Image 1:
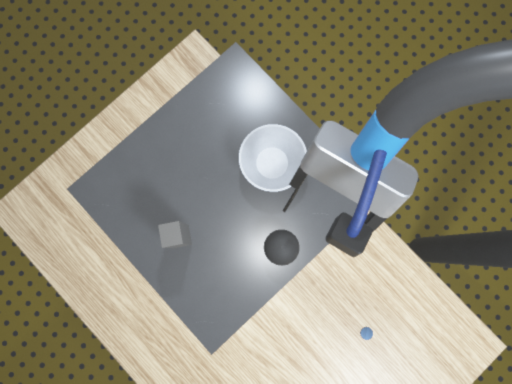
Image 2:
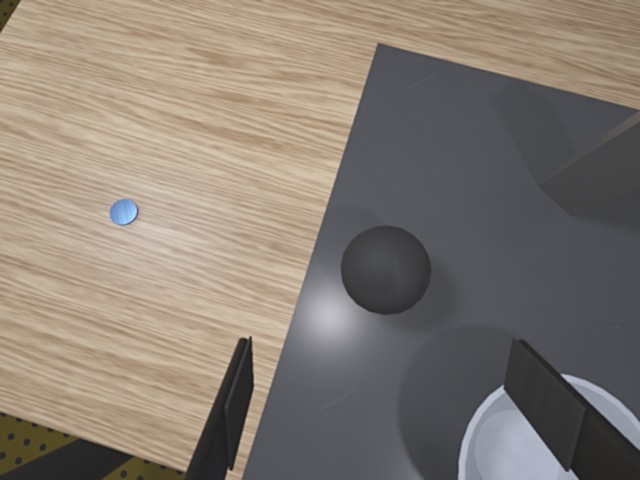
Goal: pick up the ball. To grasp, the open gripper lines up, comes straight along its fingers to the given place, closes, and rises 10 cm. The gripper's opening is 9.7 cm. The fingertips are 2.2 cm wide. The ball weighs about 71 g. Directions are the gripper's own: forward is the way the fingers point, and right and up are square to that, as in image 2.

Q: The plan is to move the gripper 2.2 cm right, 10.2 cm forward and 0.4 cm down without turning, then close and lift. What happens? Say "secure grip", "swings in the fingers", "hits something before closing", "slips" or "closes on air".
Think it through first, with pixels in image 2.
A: Open fingertips: (313, 273) and (458, 274)
Their height above the table: 3.7 cm
Way in: clear.
The fingers overlap it by 2.2 cm from their tips.
Width at the pads: 5.7 cm
Once gripped, the pads press on it about 15° from head-on.
Weight: about 71 g
Center of mass: (384, 269)
The pads can hold that.
Answer: secure grip

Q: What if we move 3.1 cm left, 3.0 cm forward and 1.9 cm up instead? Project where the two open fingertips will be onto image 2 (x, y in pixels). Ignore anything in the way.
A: (194, 284) and (410, 286)

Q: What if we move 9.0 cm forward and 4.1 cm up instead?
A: (277, 210) and (439, 212)

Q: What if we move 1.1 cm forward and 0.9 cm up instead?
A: (257, 327) and (496, 329)
